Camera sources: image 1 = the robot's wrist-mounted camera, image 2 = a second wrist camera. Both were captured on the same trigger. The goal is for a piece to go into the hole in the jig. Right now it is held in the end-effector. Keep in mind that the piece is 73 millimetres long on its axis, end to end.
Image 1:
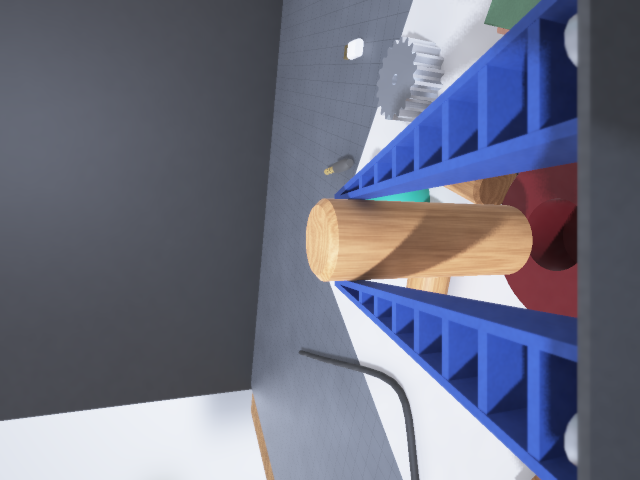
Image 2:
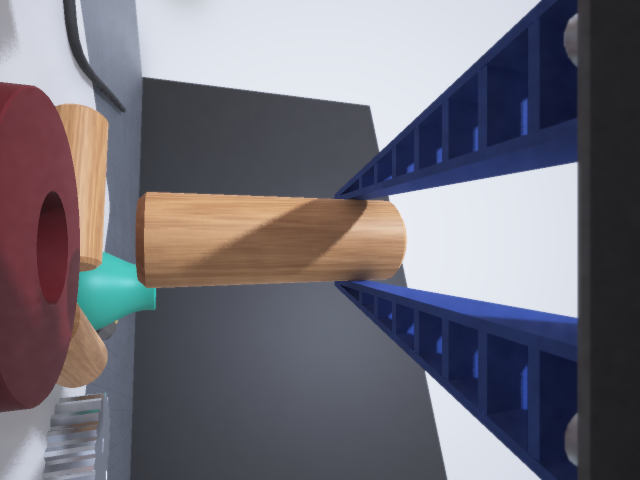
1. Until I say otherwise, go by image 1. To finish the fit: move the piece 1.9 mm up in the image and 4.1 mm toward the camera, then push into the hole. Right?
Yes. It's already straight, so go ahead.
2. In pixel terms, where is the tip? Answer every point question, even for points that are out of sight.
(507, 239)
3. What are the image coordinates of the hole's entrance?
(554, 234)
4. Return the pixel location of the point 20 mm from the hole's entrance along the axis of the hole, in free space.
(512, 234)
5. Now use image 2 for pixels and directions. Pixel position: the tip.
(138, 240)
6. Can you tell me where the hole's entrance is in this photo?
(54, 248)
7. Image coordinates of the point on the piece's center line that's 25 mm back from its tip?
(236, 240)
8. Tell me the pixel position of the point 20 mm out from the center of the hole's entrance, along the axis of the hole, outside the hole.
(147, 247)
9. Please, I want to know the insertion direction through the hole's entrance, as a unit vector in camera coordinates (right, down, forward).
[-0.94, 0.00, -0.34]
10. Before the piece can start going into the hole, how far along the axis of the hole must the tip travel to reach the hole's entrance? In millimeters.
17.8 mm
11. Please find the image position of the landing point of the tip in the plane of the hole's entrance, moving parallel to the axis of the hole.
(59, 240)
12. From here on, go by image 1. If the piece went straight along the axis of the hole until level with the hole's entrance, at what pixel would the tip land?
(544, 239)
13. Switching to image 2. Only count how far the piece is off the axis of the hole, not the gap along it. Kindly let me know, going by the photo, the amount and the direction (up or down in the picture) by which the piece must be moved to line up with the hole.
Down, 1.9 mm
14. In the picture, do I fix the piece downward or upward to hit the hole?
Fix it downward in the picture.
